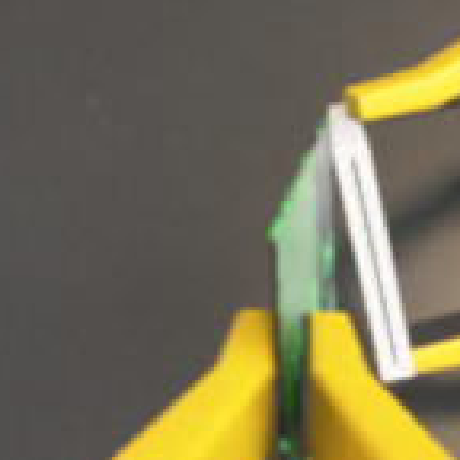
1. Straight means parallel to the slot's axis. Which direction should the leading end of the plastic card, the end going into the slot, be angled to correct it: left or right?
left
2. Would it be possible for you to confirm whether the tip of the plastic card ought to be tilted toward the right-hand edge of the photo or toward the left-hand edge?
It ought to be tilted toward the left-hand edge.
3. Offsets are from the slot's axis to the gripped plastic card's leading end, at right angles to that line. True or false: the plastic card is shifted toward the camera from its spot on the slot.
True
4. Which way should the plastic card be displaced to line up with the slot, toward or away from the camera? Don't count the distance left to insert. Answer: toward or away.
away
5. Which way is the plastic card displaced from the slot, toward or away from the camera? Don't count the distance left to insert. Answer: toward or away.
toward
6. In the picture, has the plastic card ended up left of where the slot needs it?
Yes
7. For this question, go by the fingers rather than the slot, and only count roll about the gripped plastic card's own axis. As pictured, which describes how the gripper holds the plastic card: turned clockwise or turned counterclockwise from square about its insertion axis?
It's held turned counterclockwise from square.
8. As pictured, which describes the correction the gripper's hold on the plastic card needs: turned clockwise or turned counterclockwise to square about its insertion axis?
It needs to be turned clockwise.
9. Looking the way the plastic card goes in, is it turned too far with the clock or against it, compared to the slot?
With it
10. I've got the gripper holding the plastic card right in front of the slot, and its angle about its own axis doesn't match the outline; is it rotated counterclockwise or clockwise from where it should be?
It's rotated 11° clockwise from where it should be.
